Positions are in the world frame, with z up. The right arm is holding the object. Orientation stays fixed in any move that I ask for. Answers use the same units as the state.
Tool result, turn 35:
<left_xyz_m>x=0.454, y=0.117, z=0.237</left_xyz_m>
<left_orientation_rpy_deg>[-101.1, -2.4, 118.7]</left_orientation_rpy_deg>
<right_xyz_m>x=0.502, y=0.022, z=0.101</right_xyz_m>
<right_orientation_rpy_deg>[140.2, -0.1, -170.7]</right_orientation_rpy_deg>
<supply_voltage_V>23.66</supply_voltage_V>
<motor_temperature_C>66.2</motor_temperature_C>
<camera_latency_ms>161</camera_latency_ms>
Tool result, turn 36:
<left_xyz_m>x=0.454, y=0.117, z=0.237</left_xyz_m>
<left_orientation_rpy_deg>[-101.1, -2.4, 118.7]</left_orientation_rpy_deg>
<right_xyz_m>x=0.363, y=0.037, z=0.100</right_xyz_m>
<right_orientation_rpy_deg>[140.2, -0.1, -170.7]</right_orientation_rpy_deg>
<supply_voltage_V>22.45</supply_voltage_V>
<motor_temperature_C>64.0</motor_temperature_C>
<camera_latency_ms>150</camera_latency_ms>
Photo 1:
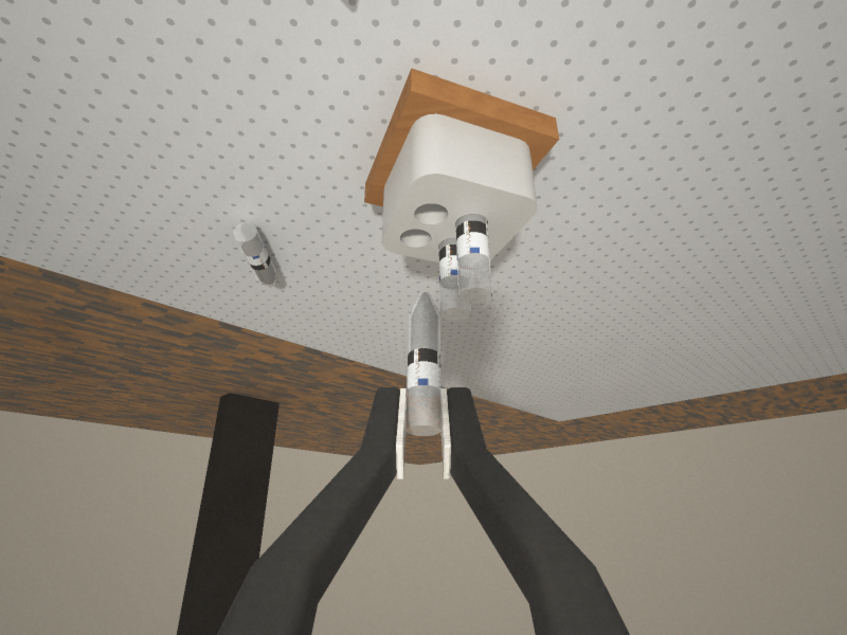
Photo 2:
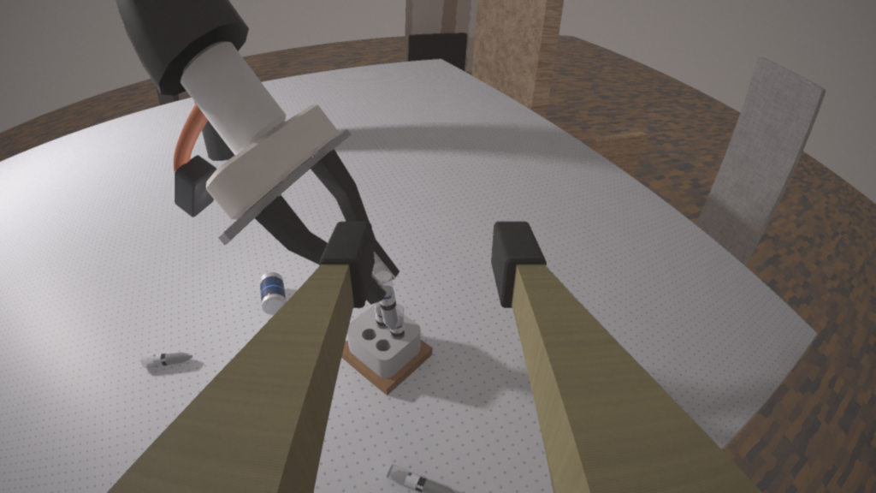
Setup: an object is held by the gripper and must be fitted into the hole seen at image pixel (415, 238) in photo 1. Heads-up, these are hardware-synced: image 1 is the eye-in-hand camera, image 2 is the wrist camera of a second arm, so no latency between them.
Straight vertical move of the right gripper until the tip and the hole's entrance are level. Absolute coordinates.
x=0.363, y=0.037, z=0.081

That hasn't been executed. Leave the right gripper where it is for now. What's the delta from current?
x=0.000, y=0.000, z=0.000

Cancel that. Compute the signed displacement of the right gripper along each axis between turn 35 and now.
x=-0.139, y=0.015, z=-0.001
